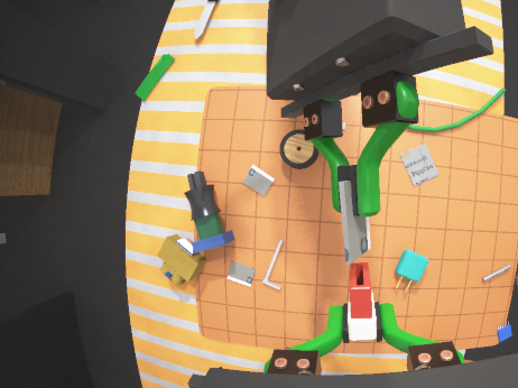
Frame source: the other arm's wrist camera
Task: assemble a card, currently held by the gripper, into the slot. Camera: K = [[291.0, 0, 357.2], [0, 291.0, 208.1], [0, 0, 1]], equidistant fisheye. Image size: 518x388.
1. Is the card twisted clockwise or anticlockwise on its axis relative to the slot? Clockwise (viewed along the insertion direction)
Clockwise
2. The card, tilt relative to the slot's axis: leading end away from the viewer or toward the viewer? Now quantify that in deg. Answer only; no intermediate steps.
Toward, 1.4°
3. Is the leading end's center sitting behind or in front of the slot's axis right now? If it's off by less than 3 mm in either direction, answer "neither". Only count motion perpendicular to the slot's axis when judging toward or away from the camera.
neither
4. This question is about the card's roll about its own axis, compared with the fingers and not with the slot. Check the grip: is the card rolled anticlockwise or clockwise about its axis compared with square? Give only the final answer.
Anticlockwise
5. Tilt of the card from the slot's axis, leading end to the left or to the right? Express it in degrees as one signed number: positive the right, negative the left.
1.9
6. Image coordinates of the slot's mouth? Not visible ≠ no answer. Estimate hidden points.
(359, 273)
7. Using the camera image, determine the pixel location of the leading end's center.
(359, 255)
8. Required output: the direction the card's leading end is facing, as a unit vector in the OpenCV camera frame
[0.08, 0.99, 0.12]
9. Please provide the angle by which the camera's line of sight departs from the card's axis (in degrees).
73.8°
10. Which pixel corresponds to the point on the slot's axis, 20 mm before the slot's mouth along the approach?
(357, 228)
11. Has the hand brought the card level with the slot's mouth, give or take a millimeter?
No
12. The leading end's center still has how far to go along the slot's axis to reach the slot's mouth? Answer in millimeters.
8 mm
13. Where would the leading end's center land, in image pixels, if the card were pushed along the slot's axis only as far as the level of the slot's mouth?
(360, 273)
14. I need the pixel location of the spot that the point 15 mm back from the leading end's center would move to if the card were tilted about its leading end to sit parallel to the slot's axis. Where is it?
(357, 221)
